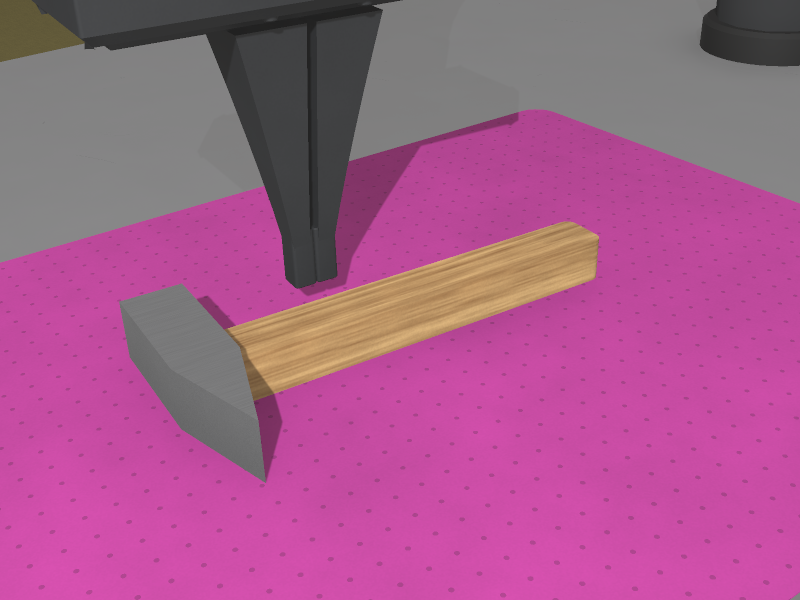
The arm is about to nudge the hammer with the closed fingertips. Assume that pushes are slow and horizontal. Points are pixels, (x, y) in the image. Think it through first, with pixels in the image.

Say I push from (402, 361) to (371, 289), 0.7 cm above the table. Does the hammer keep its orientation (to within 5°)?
Center of mass: (219, 359)
Looking along the push, its line passes 6.2 cm right of the center of mass.
Pushing on the right turns it counterclockwise.
Answer: No.
